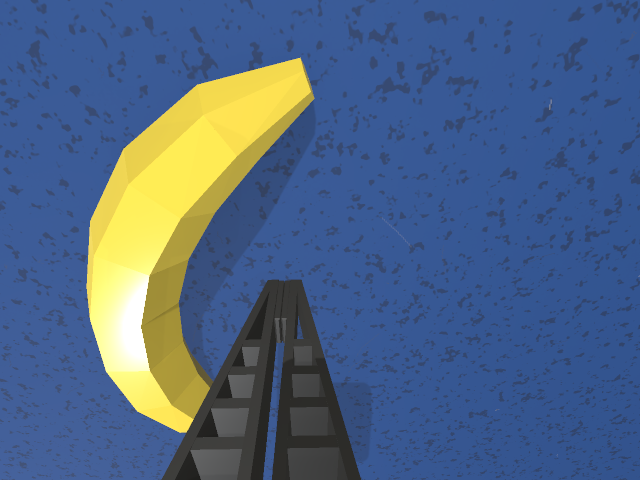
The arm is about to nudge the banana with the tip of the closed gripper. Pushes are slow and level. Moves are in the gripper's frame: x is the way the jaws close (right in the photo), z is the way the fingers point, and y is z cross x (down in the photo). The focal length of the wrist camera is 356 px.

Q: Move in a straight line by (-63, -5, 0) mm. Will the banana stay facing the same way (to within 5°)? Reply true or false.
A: false
